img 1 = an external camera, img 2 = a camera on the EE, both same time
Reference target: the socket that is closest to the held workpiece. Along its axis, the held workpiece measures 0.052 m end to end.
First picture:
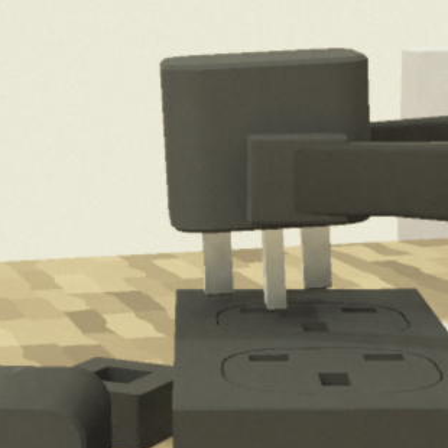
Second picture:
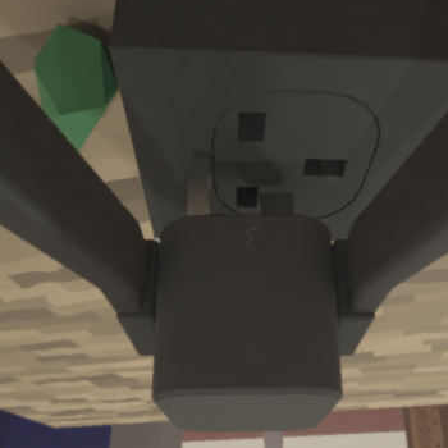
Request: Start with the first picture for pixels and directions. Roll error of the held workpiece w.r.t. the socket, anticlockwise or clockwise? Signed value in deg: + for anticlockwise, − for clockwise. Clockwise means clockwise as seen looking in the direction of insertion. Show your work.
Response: Across its tip, its midline runs from (207, 303) to (336, 295)
Matched to the socket, that would run from (207, 303) to (336, 296)
So it's rolled about 2° anticlockwise
Answer: 2
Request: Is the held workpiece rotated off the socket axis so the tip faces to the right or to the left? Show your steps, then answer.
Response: Tip at (272, 299)
50 mm back along its center line: (261, 68)
If it were straight, that would be at (274, 67)
The difference has a component of 12.2 px to the left
At about 4.74 px/mm, that's 12.2 / 4.74 = 2.6 mm
Its back end leans asin(2.6 / 50) = 3° that way, so its tip points to the right
Answer: right
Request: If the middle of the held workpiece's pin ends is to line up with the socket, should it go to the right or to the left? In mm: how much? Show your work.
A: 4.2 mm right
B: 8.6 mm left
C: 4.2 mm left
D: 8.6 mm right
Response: Tip at (272, 299), socket at (312, 319)
Gap along the axis ≈ 2.2 mm
Pushed straight in, it lands at (272, 309)
Its miss has a component of 40.0 px to the left
Scale that way ≈ 4.64 px/mm
Offset = 40.0 / 4.64 = 8.6 mm
Answer: D
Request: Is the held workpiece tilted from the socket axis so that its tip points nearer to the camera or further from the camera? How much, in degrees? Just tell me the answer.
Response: further, 1 degree
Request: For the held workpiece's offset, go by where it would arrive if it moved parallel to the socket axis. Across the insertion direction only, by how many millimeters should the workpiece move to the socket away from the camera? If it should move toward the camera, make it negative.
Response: -9.8 mm
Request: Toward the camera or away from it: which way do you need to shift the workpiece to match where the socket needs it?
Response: Toward
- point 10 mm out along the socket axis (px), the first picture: (312, 273)
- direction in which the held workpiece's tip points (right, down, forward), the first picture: [0.05, 0.97, 0.24]
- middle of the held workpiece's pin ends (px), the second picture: (244, 196)
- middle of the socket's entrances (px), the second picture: (291, 166)
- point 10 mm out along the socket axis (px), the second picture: (293, 203)
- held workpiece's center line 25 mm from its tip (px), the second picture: (245, 293)
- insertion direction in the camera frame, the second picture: [0.00, -0.93, 0.37]
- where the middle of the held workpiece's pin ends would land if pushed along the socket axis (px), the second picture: (244, 188)
